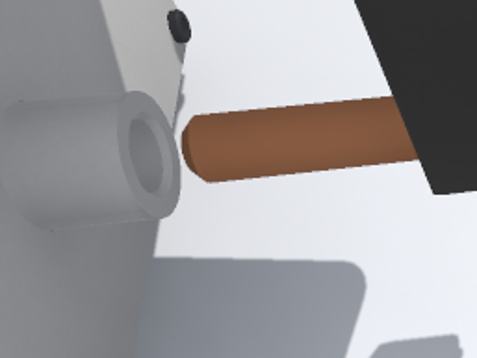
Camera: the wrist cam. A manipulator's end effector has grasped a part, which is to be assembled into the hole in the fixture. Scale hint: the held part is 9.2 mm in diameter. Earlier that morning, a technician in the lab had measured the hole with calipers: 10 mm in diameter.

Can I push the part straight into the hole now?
Yes. It's lined up and straight, so slide it straight in.
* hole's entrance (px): (151, 155)
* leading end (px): (190, 150)
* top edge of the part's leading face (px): (186, 128)
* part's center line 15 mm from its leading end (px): (305, 138)
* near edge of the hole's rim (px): (134, 157)
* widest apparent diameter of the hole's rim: 76 px
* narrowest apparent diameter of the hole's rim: 34 px
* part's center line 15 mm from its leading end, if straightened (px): (305, 139)
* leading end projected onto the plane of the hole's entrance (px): (151, 154)
